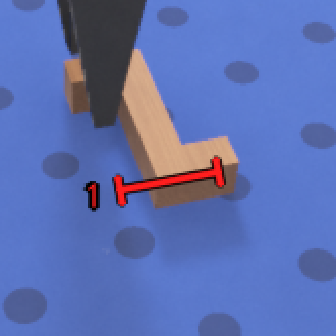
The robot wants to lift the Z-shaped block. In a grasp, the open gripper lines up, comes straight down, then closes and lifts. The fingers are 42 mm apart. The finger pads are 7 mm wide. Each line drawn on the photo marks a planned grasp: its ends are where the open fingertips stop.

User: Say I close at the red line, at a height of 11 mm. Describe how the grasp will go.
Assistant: A finger hits the Z-shaped block on the way in.
